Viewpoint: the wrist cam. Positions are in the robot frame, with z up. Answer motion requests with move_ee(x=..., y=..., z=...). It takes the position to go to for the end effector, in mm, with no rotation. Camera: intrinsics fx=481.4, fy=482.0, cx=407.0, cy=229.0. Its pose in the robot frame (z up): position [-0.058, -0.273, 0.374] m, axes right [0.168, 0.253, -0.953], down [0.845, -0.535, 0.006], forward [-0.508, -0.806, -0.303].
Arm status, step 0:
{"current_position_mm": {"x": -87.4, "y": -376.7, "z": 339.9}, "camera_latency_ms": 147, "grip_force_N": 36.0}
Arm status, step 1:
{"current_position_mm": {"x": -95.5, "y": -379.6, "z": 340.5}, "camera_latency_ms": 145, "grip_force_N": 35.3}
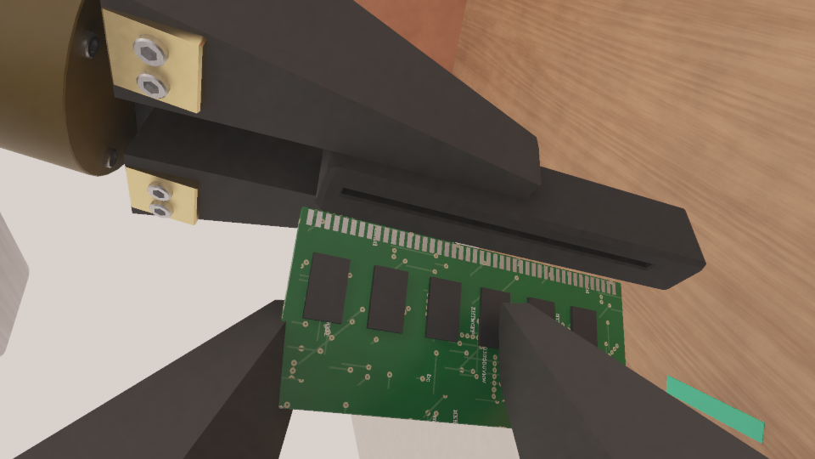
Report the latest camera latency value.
145 ms
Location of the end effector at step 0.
{"x": -87.4, "y": -376.7, "z": 339.9}
